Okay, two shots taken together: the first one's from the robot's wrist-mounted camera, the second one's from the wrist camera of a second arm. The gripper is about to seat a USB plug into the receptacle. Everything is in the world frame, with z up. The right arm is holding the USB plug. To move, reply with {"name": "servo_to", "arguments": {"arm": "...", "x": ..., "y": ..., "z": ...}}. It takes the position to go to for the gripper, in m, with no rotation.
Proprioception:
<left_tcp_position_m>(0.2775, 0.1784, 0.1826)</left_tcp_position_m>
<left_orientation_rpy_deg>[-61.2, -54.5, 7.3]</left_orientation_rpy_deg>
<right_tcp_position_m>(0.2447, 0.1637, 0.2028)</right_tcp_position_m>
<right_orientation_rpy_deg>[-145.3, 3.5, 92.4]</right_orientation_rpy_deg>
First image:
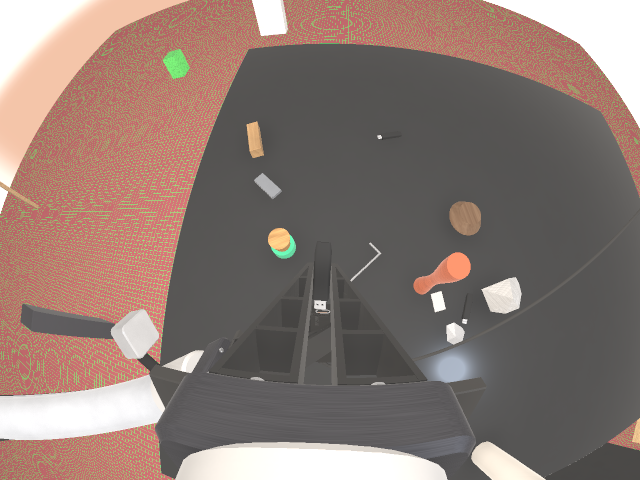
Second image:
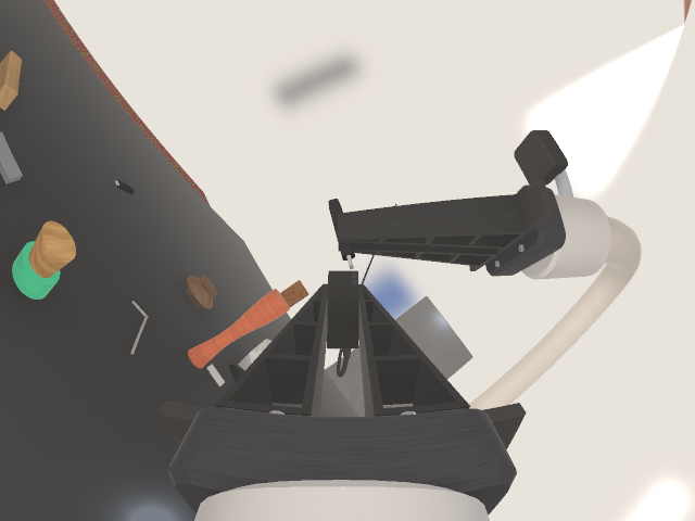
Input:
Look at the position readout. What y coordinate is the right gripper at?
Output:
0.1637 m
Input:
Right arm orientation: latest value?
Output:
[-145.3, 3.5, 92.4]
